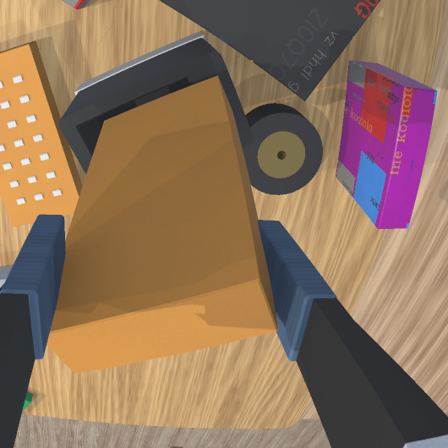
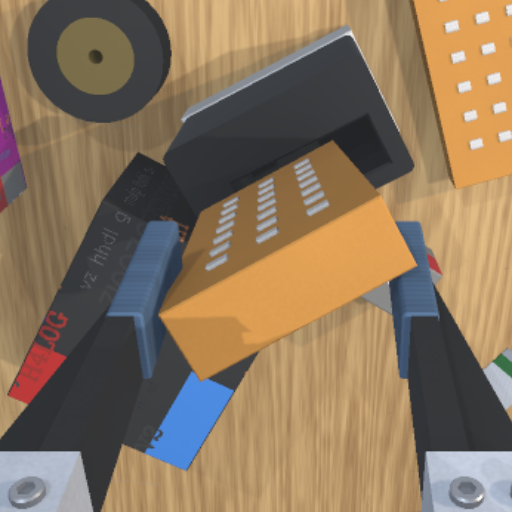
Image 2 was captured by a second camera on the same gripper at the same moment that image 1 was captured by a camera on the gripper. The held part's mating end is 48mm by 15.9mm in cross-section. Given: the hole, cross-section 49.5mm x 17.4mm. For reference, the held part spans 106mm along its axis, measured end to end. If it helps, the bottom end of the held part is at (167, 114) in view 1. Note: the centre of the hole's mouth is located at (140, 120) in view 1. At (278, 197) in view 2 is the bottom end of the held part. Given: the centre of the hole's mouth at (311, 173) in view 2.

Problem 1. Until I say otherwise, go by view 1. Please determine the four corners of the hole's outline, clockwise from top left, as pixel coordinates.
(77, 126), (187, 78), (204, 116), (96, 161)
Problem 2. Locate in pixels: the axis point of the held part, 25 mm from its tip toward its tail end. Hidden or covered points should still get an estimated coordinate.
(166, 144)
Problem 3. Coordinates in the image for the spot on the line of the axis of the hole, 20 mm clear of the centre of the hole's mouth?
(139, 136)
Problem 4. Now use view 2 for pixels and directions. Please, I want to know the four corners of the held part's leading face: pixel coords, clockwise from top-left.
(201, 211), (332, 140), (355, 183), (225, 253)
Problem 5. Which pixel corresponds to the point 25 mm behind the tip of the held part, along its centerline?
(280, 211)
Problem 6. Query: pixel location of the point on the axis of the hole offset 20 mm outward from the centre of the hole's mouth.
(311, 191)
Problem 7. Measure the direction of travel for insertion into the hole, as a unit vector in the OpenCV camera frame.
[-0.04, -0.37, 0.93]
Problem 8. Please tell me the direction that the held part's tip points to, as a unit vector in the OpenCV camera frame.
[-0.09, -0.23, 0.97]
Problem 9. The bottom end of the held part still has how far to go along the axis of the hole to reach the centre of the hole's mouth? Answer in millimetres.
8.2 mm
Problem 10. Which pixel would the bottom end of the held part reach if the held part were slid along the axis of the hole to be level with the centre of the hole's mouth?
(279, 189)
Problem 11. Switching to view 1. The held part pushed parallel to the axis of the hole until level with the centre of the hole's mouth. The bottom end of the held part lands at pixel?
(167, 109)
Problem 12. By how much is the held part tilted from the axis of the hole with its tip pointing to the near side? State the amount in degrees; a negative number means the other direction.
8.3
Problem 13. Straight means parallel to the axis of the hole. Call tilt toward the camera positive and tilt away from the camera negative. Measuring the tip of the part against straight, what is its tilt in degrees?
+8.3°
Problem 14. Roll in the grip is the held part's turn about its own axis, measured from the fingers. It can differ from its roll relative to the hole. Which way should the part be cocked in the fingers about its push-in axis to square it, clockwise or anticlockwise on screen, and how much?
clockwise, 27.9°
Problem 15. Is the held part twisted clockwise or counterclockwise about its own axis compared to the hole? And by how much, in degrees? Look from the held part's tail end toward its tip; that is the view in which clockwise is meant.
0.6 degrees counterclockwise
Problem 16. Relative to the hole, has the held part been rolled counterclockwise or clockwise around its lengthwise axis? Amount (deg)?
0.6 degrees counterclockwise
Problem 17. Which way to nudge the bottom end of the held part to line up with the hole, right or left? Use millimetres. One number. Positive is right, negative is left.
-11.0
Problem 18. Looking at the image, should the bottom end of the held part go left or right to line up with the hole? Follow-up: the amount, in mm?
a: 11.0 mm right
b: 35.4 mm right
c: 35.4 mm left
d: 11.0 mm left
d
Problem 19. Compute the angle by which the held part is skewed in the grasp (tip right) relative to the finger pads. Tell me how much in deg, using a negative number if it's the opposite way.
5.2
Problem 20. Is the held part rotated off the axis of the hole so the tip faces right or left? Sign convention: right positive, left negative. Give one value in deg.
3.3
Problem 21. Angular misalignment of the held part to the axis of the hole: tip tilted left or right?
right
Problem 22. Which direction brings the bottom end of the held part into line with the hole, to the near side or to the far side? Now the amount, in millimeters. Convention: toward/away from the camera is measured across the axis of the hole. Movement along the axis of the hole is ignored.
4.8 mm to the far side
